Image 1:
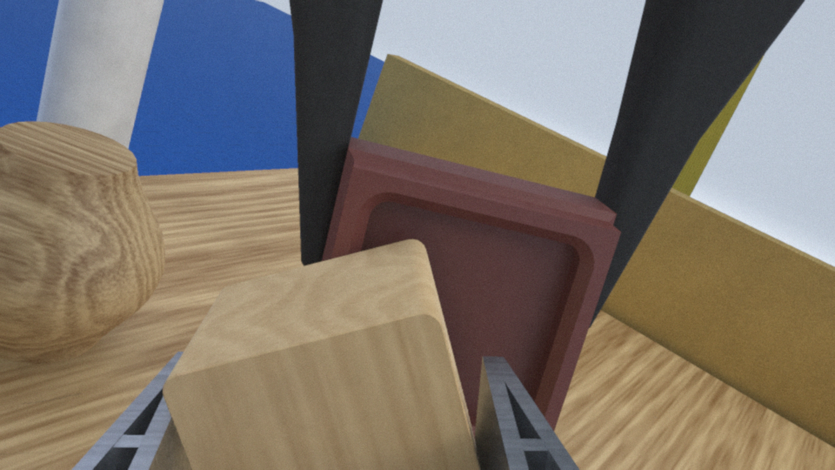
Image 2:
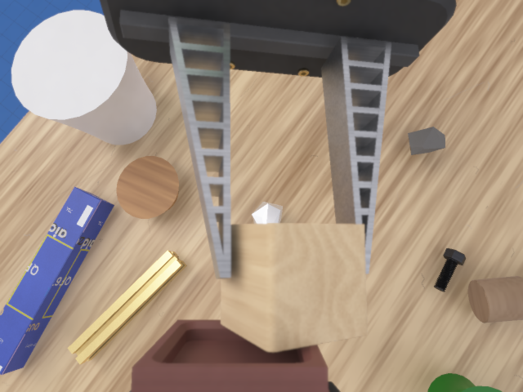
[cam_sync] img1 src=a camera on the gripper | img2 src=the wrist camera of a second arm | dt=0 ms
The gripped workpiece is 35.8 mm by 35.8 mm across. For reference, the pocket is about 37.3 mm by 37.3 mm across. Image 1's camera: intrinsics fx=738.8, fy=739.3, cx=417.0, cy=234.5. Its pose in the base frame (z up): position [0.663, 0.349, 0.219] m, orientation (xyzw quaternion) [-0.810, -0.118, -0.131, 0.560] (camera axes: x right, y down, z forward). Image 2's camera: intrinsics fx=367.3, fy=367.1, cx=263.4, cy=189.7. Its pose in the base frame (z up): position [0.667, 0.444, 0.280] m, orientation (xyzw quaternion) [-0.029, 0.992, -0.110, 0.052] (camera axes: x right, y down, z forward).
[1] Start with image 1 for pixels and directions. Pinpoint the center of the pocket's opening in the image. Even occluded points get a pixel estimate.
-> (453,327)
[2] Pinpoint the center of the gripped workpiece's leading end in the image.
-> (347,357)
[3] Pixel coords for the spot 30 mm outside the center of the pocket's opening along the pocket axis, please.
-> (475,413)
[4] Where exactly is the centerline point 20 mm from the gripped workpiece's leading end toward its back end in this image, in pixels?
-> (341,414)
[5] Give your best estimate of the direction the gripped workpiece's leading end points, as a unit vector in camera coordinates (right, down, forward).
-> [-0.05, -0.26, 0.96]
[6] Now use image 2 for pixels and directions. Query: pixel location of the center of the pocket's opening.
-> (237,338)
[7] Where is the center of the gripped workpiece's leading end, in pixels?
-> (290,328)
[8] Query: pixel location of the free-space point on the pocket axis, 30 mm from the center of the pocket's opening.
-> (237,237)
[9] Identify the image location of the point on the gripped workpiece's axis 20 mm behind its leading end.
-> (289,266)
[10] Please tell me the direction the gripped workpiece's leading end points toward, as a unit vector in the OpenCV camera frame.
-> [0.00, 0.99, -0.11]
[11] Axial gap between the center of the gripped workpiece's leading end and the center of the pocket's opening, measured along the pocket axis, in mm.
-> 0 mm
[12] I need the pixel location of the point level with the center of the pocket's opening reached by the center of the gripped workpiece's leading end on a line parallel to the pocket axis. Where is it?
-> (290,329)
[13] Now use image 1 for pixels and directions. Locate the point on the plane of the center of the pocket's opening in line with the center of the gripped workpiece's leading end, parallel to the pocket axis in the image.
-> (347,356)
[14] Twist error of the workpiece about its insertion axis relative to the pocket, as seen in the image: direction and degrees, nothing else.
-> counterclockwise 29°
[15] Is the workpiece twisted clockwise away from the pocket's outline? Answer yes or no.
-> No
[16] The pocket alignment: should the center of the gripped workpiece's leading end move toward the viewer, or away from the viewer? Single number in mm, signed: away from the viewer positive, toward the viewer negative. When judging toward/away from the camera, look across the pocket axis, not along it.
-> -4
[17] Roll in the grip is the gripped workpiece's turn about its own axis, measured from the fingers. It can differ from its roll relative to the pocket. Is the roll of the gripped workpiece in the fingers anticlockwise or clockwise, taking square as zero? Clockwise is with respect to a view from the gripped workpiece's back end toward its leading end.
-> Anticlockwise
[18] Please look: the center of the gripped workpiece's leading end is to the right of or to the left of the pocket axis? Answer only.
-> Left
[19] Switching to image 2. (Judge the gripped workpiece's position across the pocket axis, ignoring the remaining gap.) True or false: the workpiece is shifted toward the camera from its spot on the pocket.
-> False
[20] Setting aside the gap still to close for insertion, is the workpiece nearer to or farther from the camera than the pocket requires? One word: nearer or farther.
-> farther
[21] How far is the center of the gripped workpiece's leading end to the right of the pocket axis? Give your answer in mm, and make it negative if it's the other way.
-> 17
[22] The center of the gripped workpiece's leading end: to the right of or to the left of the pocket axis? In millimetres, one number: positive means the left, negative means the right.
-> -17
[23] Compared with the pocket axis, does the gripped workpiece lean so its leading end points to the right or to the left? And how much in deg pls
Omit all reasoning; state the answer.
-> 0 degrees
